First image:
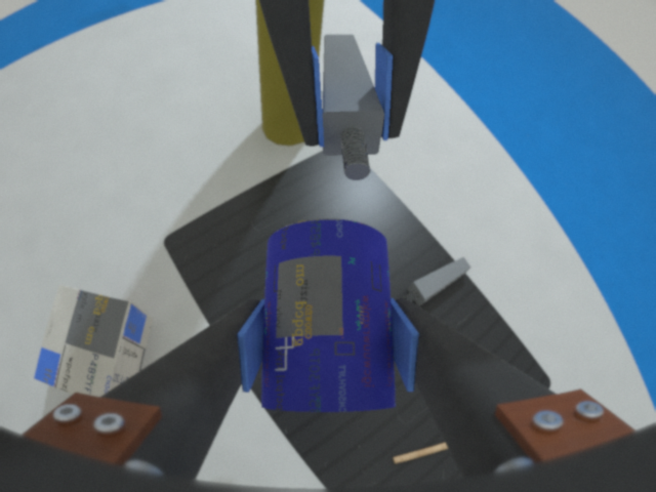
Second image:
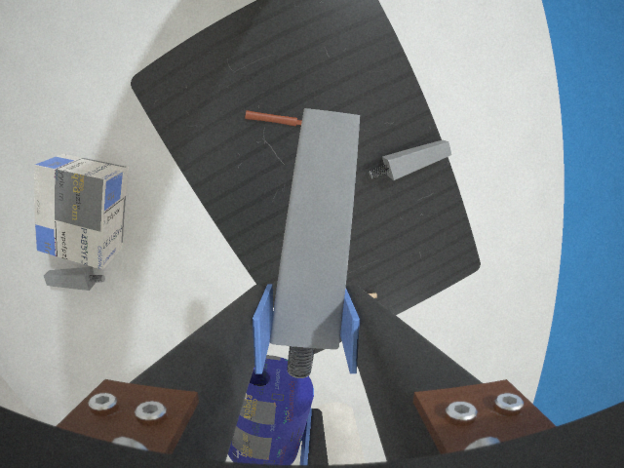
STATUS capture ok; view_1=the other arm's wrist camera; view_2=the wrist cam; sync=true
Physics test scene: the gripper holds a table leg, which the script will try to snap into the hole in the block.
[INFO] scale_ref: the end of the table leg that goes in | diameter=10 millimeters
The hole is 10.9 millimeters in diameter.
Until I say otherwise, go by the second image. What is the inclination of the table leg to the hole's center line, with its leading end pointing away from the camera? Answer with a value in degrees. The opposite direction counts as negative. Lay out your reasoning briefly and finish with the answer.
If it were straight, the table leg would be seen about 42° from end-on
It's seen about 50° from end-on
Its tail end leans 50 - 42 = 8° away from the camera, so its leading end points towards the camera
=> -8
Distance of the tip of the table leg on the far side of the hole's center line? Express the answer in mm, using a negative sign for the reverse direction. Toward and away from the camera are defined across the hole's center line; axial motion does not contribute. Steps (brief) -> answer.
The second image: leading end at (299, 371), hole at (258, 376)
The first image: leading end at (357, 172), hole at (313, 250)
Let g be the gap along the axis, d the offset away from the second image's camera, and s the offset to the right in the second image
s ≈ 17.0 mm
In the second image it looks 3.7 mm out along the axis: 0.65 g + 0.76 d - 0.06 s = 3.7
In the first image it looks 28.6 mm out along the axis: 0.93 g - 0.38 d + 0.03 s = 28.6
Solving: g = 24.3 mm, d = -14.5 mm
=> -14.5
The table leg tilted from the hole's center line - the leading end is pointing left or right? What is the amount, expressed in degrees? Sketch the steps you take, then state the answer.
Leading end at (299, 371)
50 mm back along its center line: (313, 256)
If it were straight, that would be at (320, 266)
The difference has a component of 7.2 px left
At about 3.05 px/mm, that's 7.2 / 3.05 = 2.4 mm
Its tail end leans asin(2.4 / 50) = 3° that way, so its leading end points right
=> right, 3 degrees
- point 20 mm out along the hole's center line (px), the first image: (313, 203)
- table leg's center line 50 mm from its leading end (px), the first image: (346, 93)
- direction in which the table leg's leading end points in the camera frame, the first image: [0.05, 0.86, -0.51]
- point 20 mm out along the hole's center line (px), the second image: (261, 347)
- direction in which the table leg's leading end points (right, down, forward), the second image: [-0.11, 0.95, 0.30]
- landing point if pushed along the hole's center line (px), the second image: (291, 405)
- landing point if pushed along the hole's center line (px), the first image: (360, 232)
